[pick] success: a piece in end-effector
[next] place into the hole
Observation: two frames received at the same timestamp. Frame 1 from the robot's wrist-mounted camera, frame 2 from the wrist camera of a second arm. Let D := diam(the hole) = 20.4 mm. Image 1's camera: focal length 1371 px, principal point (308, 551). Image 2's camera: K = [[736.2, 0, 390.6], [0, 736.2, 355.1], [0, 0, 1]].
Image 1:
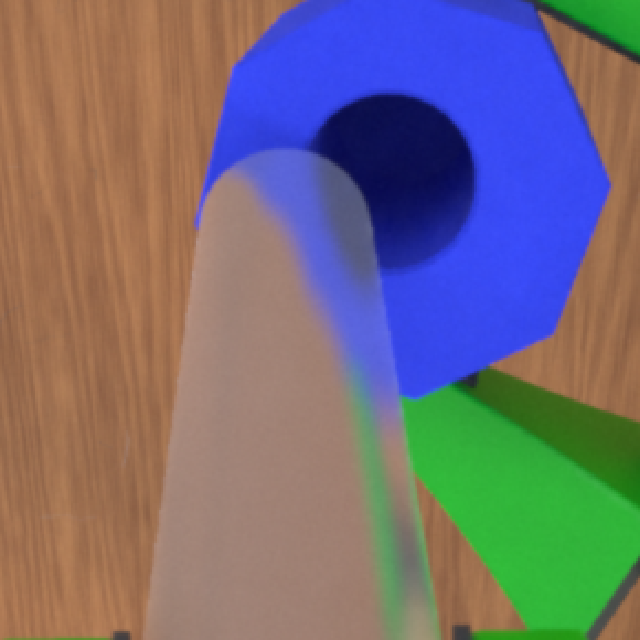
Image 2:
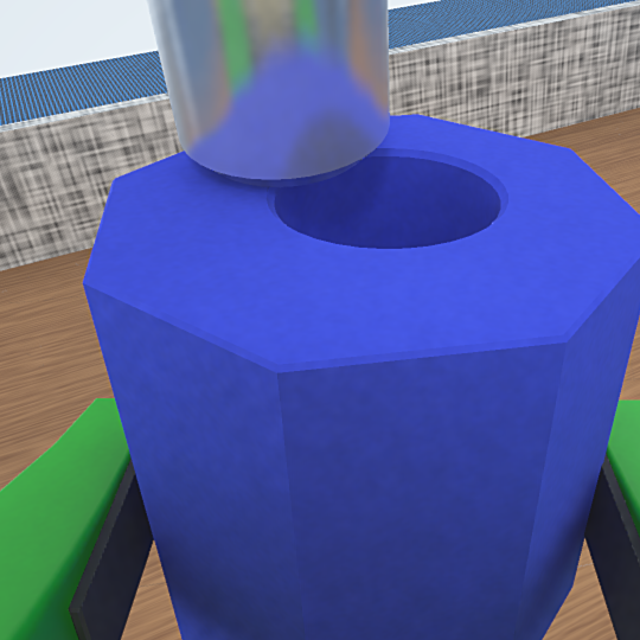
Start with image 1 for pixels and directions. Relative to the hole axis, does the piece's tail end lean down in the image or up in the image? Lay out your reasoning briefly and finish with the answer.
Tip at (284, 228)
50 mm back along its center line: (288, 425)
If it were straight, that would be at (216, 381)
The difference has a component of 43.6 px down in the image
At about 10.67 px/mm, that's 43.6 / 10.67 = 4.1 mm
Its tail end leans asin(4.1 / 50) = 5° that way, so its tip points up in the image
Answer: Down

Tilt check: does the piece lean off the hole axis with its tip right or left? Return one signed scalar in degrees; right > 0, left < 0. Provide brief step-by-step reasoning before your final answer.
Tip at (284, 228)
50 mm back along its center line: (288, 425)
If it were straight, that would be at (216, 381)
The difference has a component of 70.3 px right
At about 11.36 px/mm, that's 70.3 / 11.36 = 6.2 mm
Its tail end leans asin(6.2 / 50) = 7° that way, so its tip points left
Answer: -7

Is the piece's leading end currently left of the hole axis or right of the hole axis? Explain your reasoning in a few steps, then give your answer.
Tip at (284, 228), hole at (388, 184)
Gap along the axis ≈ 1.3 mm
Pushed straight in, it lands at (286, 225)
Its miss has a component of 101.5 px left
Scale that way ≈ 8.44 px/mm
Offset = 101.5 / 8.44 = 12.0 mm
Answer: Left

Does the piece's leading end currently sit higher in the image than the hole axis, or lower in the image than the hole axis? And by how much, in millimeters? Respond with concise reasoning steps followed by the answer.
Tip at (284, 228), hole at (388, 184)
Gap along the axis ≈ 1.3 mm
Pushed straight in, it lands at (286, 225)
Its miss has a component of 43.1 px down in the image
Scale that way ≈ 8.47 px/mm
Offset = 43.1 / 8.47 = 5.1 mm
Answer: 5.1 mm lower
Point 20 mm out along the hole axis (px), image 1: (377, 230)
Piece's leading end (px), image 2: (287, 142)
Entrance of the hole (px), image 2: (387, 191)
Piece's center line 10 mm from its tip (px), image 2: (275, 39)
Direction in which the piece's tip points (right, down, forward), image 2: [0.01, 0.71, 0.70]
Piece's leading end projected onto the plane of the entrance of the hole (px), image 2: (288, 156)

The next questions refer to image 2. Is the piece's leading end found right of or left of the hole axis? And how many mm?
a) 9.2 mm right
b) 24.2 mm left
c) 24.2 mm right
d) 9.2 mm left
d

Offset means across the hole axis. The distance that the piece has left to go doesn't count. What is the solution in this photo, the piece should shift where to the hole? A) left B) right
B
